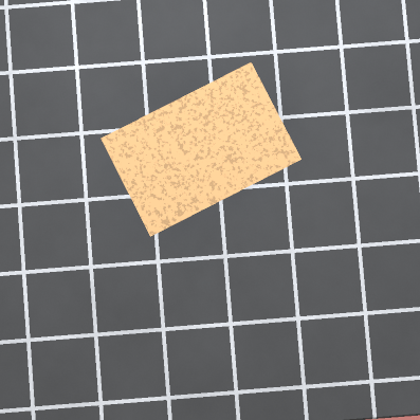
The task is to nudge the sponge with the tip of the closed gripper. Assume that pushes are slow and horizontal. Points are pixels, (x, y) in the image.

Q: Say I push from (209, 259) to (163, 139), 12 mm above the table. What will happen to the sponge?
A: It slides, and turns clockwise by about 45° (seen from above).
